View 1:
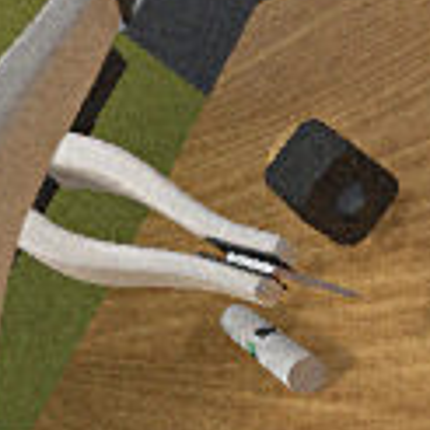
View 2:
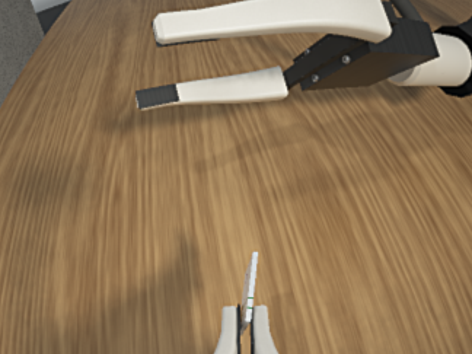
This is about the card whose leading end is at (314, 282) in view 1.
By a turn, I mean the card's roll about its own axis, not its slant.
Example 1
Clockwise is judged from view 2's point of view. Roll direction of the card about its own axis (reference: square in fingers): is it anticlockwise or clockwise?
Clockwise

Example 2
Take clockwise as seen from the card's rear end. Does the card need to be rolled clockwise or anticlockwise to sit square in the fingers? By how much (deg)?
Anticlockwise, 9.1 degrees

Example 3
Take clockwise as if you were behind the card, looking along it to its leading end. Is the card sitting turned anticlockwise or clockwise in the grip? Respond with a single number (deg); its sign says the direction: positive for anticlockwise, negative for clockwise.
-9.1
